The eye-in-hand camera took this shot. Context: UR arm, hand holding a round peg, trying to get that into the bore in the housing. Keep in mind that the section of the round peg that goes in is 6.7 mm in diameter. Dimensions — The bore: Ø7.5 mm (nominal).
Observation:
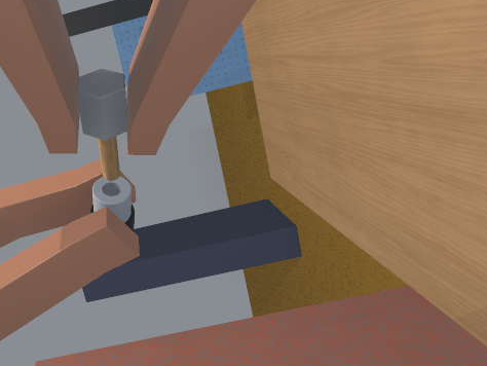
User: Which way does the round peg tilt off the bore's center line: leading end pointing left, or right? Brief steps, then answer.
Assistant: Leading end at [111, 174]
30 mm back along its center line: [104, 112]
If it were straight, that would be at [109, 112]
The difference has a component of 5.6 px left
At about 2.94 px/mm, that's 5.6 / 2.94 = 1.9 mm
Its tail end leans asin(1.9 / 30) = 4° that way, so its leading end points right
Final answer: right
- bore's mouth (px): [111, 188]
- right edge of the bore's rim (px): [121, 188]
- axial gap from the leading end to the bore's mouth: 7.9 mm
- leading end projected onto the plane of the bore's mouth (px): [111, 188]
